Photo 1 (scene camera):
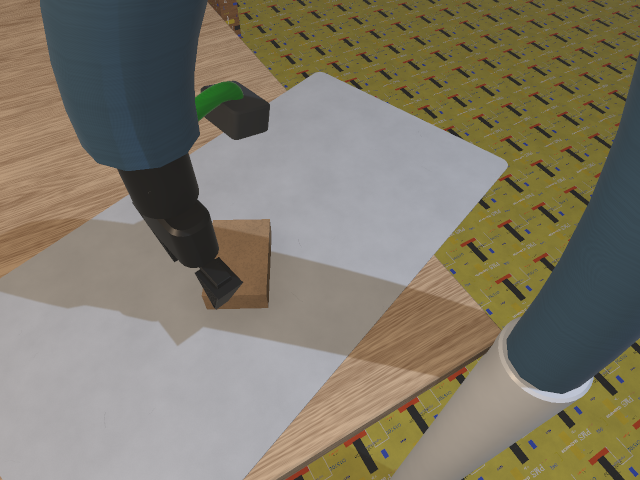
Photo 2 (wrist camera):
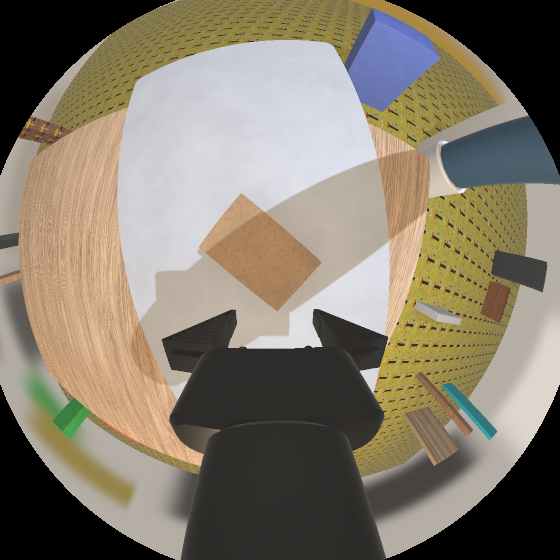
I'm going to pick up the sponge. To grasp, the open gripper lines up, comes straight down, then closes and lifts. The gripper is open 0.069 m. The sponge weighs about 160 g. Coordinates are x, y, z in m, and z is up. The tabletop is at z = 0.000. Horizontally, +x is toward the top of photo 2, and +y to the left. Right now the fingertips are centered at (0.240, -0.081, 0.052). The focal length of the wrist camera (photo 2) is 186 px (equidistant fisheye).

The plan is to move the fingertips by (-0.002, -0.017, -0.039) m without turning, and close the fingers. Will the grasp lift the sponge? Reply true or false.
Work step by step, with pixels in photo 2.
Open fingertips: (258, 303) and (320, 302)
Their height above the table: 0.014 m
Way in: clear.
The fingers overlap it by 0.015 m from their tips.
They meet a corner or a slope.
That's too steep for friction to hold.
Answer: false
